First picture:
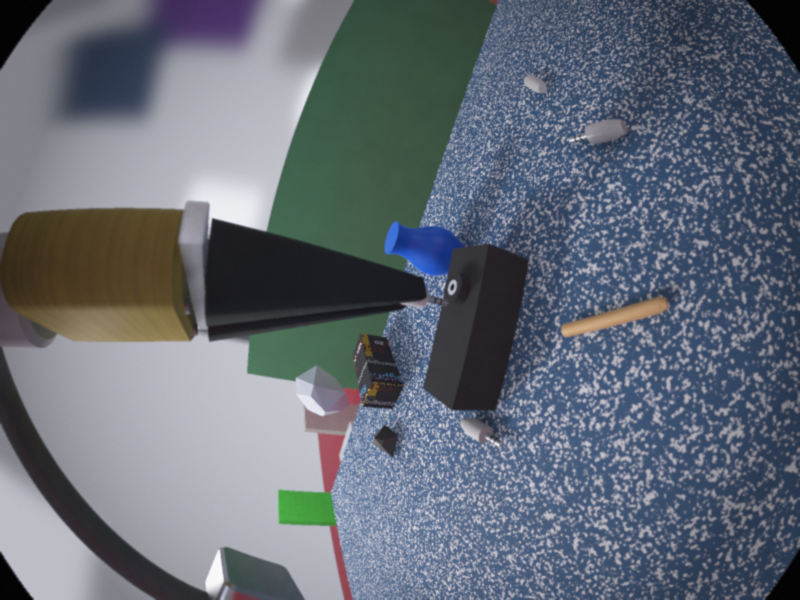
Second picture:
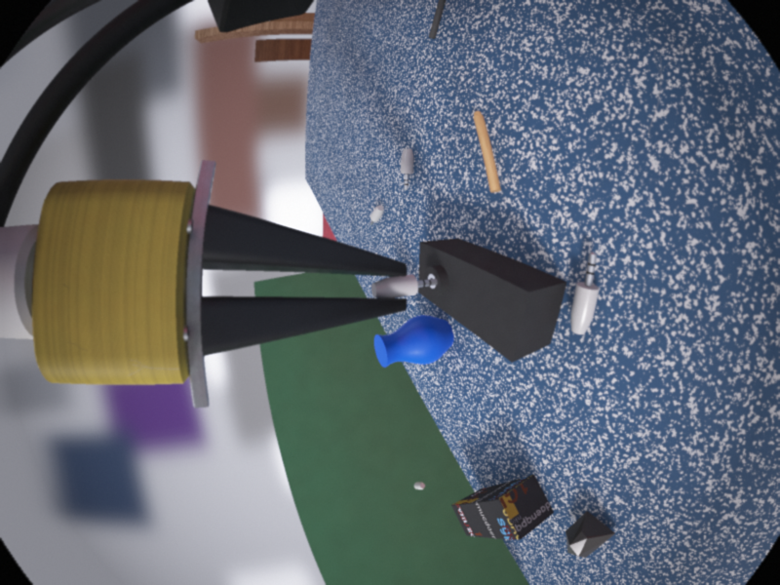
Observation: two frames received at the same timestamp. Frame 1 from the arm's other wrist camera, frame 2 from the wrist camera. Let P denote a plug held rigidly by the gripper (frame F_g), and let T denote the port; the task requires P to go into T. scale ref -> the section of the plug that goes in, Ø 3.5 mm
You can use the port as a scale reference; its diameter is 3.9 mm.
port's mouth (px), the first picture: (452, 287)
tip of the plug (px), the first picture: (447, 303)
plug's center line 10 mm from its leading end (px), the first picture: (430, 299)
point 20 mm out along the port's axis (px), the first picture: (418, 278)
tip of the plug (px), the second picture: (436, 281)
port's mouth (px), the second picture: (431, 281)
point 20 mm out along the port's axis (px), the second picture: (399, 287)
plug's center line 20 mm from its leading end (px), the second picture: (401, 286)
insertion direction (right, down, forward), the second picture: [0.91, -0.18, 0.37]
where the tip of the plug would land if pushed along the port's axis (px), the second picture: (441, 280)
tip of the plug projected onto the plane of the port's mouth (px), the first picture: (452, 304)

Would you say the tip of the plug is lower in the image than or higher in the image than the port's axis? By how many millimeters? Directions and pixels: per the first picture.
8.6 mm lower

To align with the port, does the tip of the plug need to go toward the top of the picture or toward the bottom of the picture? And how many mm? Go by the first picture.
8.6 mm up

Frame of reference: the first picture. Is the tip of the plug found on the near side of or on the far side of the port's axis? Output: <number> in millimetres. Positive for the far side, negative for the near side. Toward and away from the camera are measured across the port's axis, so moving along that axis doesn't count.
-4.0

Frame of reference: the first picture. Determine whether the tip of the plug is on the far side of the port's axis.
no

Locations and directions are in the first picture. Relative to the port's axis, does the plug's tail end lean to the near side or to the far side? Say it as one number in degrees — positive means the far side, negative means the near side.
-2.4

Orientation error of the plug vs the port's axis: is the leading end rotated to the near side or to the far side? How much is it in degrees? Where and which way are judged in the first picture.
2.4° to the far side
